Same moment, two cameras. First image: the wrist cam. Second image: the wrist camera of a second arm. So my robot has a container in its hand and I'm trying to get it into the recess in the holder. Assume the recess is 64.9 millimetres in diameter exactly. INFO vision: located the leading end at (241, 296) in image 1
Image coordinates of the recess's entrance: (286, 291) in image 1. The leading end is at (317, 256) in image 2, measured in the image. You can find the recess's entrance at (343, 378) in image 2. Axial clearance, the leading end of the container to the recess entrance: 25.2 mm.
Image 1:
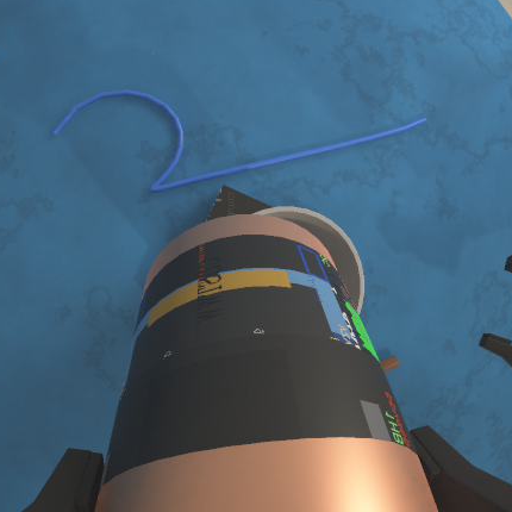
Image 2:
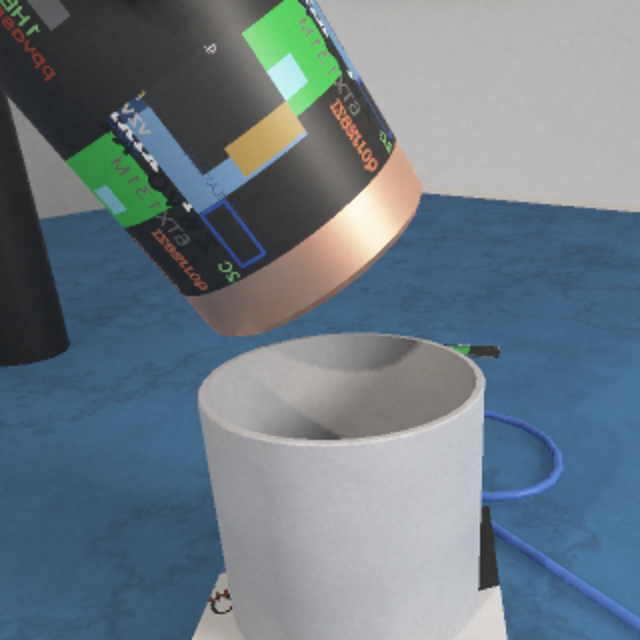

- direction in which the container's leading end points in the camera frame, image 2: [0.51, 0.68, 0.53]
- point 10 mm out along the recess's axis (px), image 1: (292, 294)
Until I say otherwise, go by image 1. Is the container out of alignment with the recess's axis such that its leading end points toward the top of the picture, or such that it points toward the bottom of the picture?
up
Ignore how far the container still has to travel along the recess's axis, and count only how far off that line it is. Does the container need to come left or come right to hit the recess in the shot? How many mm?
Right, 21 mm
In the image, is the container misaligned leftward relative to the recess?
Yes
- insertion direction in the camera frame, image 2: [0.01, 0.90, 0.44]
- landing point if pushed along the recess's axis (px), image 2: (324, 350)
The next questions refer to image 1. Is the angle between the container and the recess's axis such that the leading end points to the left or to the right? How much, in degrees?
right, 2 degrees
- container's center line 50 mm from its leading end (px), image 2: (182, 70)
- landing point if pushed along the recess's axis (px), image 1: (233, 289)
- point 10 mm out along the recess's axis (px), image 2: (340, 339)
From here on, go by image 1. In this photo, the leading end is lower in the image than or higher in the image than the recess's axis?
higher
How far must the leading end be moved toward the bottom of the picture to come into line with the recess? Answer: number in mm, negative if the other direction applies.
+2
